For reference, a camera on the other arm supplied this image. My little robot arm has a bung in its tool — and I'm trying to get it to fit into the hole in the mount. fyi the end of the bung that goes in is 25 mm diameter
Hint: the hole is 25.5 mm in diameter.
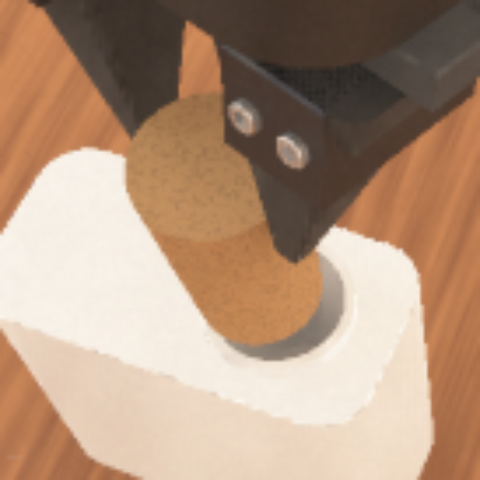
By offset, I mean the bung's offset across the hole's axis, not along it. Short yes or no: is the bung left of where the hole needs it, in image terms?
Yes
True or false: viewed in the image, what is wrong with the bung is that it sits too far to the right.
False
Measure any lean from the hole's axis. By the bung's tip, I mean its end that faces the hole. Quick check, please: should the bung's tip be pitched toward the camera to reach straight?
Yes
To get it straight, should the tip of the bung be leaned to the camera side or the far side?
Lean it 3° to the camera side.
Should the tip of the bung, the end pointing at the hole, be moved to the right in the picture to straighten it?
No
